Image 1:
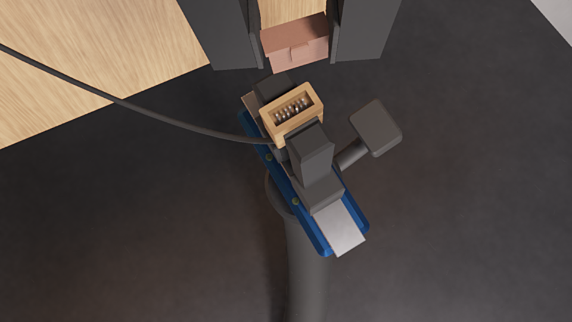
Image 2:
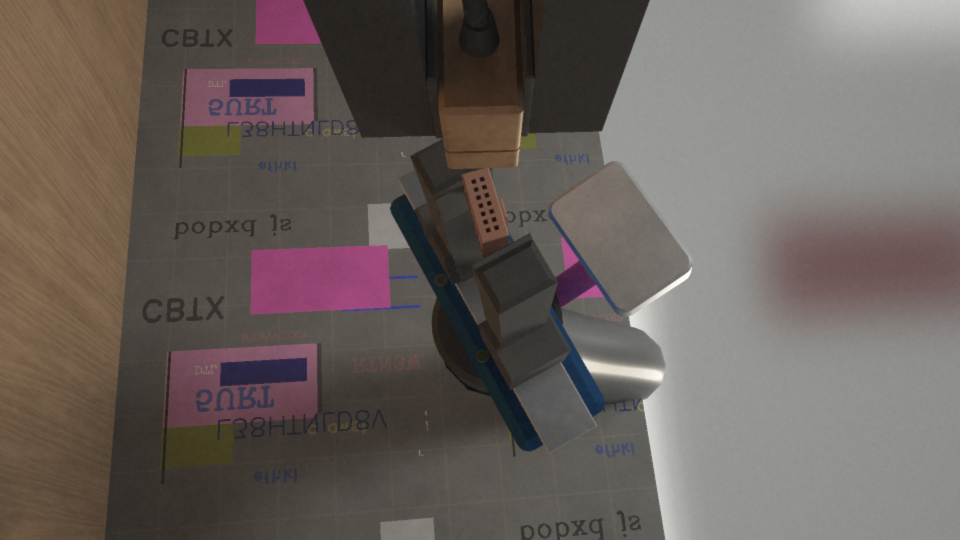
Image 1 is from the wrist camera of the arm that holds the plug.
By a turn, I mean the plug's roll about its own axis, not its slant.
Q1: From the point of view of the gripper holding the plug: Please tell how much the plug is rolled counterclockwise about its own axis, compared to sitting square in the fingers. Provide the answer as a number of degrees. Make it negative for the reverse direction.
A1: 13
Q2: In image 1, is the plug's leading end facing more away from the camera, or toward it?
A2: Away
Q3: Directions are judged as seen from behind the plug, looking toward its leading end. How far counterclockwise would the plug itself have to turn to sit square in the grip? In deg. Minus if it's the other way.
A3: -13
